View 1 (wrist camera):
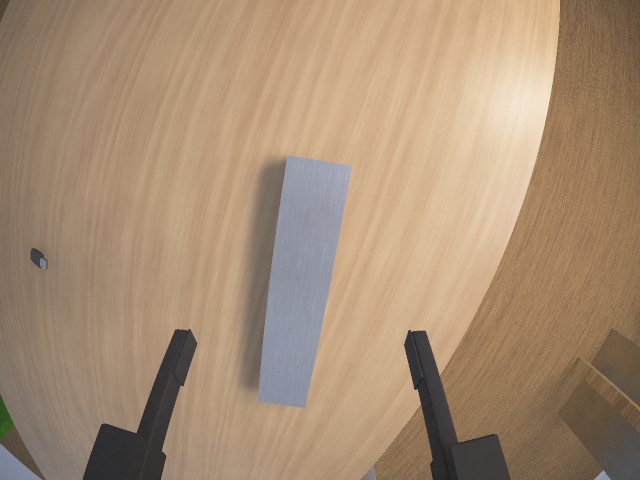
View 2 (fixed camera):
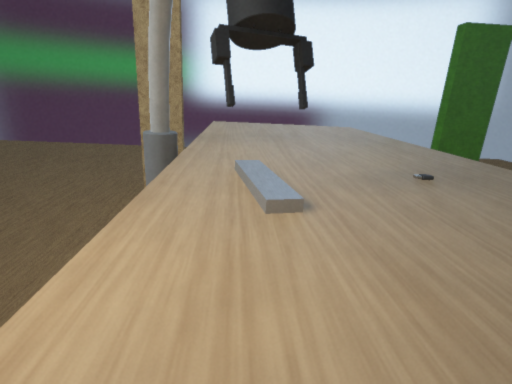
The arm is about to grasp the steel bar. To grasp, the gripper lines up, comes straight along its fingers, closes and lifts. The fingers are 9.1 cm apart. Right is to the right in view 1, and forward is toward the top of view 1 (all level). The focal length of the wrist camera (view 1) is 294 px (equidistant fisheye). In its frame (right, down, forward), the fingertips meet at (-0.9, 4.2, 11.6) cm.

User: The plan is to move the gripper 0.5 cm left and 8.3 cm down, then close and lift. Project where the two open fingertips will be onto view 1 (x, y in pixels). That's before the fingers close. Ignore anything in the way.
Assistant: (233, 274) and (365, 273)

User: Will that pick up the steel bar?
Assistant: No.

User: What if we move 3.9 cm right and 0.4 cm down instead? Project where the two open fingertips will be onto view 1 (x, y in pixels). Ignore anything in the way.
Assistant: (281, 336) and (480, 325)

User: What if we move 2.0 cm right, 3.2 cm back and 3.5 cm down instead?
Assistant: (258, 355) and (416, 351)

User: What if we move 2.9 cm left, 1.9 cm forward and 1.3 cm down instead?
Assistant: (146, 283) and (337, 287)

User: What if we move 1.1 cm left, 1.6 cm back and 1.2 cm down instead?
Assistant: (189, 349) and (372, 353)

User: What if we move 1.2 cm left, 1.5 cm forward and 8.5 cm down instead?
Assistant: (222, 252) and (355, 251)

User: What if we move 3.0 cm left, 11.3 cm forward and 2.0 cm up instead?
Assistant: (89, 66) and (341, 21)

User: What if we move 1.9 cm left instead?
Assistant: (158, 332) and (362, 339)

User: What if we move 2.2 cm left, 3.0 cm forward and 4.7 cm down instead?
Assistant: (185, 243) and (347, 242)
